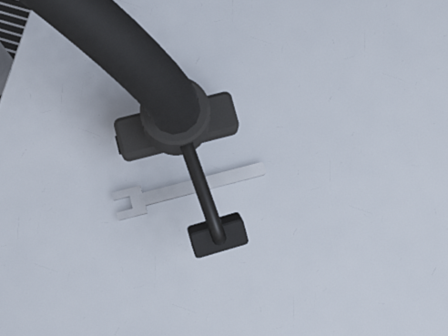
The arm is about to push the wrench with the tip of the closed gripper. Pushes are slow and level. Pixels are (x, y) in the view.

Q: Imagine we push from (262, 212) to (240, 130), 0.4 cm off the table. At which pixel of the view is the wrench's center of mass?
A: (183, 189)

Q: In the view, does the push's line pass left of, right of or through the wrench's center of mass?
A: Right of it

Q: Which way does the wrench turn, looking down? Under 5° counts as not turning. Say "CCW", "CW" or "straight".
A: CCW
